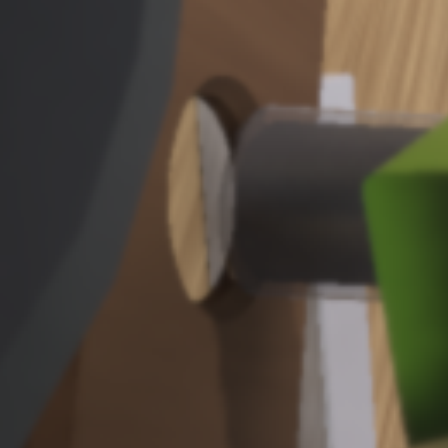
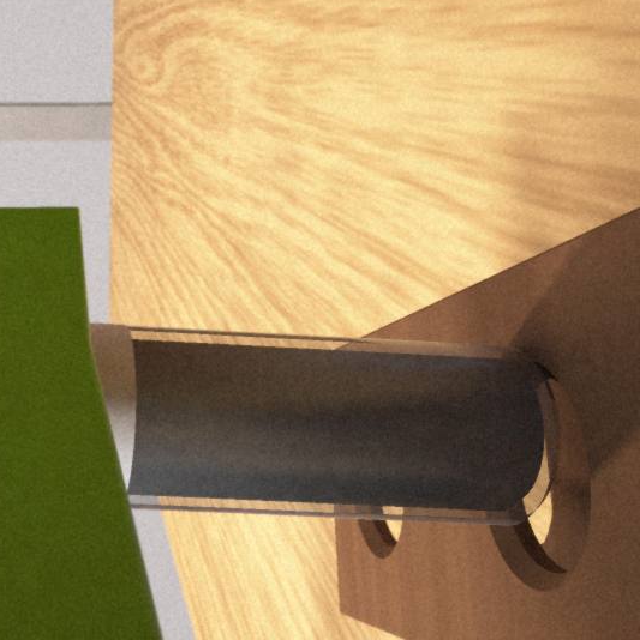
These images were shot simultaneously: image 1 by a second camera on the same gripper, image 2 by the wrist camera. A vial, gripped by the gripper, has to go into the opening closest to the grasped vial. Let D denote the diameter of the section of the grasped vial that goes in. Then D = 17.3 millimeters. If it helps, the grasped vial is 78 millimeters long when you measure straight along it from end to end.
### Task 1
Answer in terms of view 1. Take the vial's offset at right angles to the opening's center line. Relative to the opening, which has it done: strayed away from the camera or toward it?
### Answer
away
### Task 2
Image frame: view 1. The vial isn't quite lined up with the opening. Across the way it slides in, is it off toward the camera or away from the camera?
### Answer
away
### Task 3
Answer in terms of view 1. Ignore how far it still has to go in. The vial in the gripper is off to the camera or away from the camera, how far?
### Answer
Away from the camera, 3.7 mm.
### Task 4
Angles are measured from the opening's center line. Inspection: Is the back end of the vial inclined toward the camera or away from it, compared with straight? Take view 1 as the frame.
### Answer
The back end is inclined 2° away from the camera.
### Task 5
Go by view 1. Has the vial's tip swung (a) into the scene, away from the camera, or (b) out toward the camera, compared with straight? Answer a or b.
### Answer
b
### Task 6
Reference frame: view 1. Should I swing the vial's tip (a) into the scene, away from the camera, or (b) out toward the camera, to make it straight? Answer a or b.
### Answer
a
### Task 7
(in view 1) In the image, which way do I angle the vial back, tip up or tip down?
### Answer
Tip down
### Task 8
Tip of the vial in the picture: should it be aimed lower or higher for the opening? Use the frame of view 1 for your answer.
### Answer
lower
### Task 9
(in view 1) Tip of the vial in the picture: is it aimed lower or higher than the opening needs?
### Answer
higher
